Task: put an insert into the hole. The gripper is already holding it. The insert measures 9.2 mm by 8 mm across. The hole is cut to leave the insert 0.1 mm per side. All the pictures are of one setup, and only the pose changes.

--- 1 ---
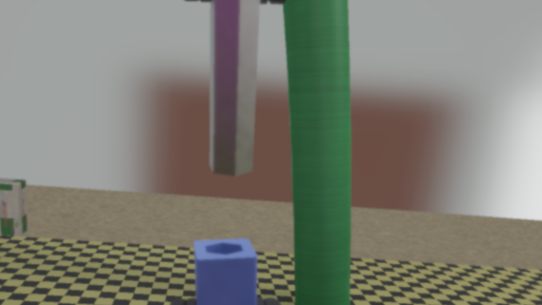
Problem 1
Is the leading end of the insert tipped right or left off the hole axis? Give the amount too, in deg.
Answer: Left, 2 deg
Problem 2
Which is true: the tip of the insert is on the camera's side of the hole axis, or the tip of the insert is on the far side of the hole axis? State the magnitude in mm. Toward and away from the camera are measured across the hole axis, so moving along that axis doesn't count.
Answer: Camera's side, 5.2 mm
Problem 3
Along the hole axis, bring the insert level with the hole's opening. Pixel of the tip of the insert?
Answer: (231, 255)

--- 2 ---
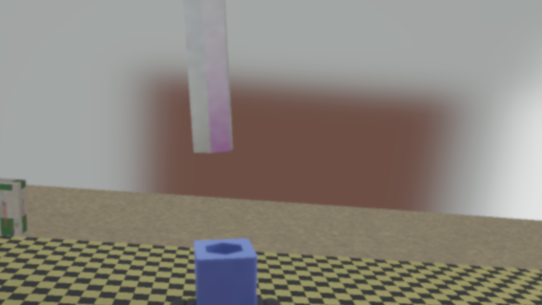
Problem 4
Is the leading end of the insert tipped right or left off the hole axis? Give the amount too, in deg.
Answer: Right, 2 deg
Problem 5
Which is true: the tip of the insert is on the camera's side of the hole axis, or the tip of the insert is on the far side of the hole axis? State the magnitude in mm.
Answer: Far side, 2.7 mm
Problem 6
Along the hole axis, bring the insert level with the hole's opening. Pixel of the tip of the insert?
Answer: (215, 245)
